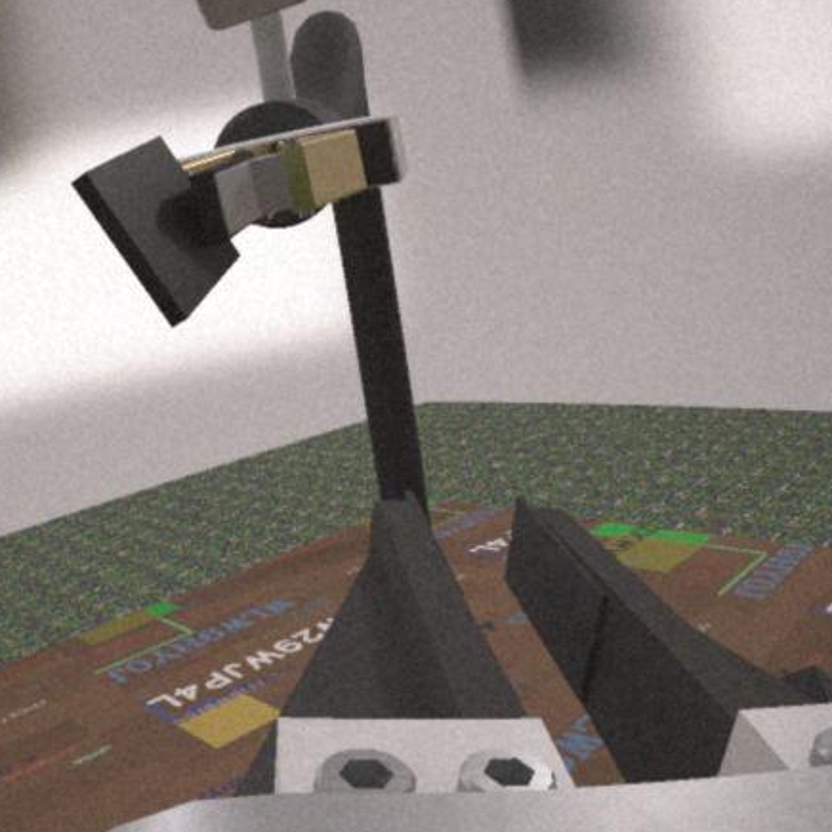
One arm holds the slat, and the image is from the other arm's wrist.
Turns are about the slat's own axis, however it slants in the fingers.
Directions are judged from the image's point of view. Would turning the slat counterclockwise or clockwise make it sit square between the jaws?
Clockwise
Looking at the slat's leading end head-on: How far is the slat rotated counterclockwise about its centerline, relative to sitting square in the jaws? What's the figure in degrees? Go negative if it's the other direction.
20
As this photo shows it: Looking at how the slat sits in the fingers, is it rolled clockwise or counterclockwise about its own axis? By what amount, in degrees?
20° counterclockwise
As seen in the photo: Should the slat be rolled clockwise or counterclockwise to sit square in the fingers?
Clockwise
